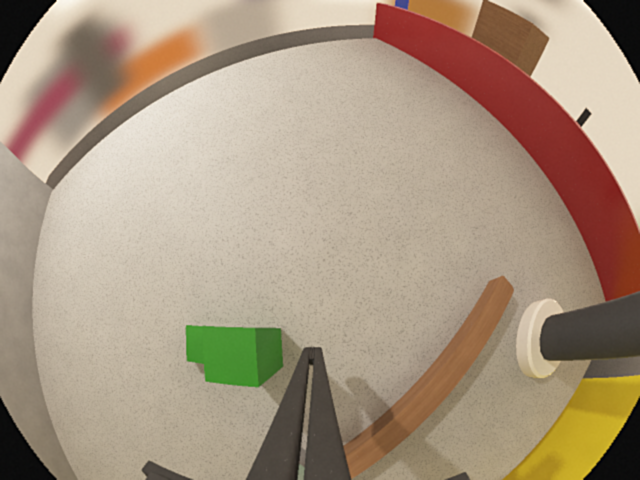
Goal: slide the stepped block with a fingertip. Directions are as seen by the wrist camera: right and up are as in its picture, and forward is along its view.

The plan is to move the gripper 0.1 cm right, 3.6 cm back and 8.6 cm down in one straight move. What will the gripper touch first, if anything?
Nothing
